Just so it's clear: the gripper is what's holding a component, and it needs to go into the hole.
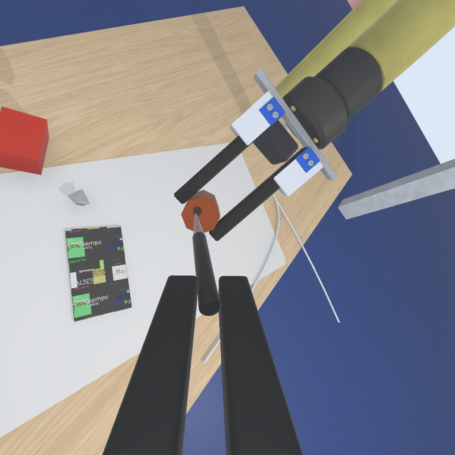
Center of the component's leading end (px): [195, 214]
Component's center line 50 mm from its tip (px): [199, 239]
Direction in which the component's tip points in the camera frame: [-0.16, -0.37, 0.92]

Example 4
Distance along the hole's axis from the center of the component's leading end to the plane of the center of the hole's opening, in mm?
Can't tell exactly from nearly end-on: roughly 22 to 47 mm. A side view would settle it.
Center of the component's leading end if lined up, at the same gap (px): [195, 217]
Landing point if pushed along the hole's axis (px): [197, 208]

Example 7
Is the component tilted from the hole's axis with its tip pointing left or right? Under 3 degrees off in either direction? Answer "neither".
Left

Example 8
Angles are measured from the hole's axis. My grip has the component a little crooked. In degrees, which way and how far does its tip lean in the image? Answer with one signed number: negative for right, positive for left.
6°

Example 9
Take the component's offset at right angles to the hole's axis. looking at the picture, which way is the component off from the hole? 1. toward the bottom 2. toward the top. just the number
2

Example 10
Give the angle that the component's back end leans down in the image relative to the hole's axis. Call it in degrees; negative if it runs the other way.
+7
